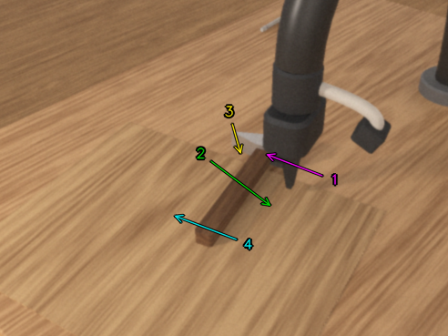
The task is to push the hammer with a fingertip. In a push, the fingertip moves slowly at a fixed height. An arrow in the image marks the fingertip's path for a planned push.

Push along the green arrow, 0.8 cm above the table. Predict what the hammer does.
It slides, and turns counterclockwise by about 35° (seen from above).

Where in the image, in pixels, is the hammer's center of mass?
[266, 153]

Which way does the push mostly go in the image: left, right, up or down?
right

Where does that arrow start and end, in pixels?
From [211, 161] to [269, 205]
